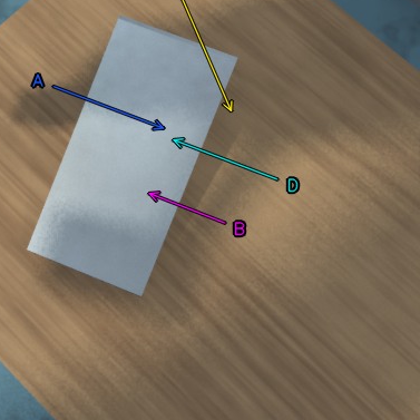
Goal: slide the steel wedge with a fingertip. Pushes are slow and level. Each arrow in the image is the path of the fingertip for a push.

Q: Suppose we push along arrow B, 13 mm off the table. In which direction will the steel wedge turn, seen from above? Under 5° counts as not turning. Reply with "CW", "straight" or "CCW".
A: CW
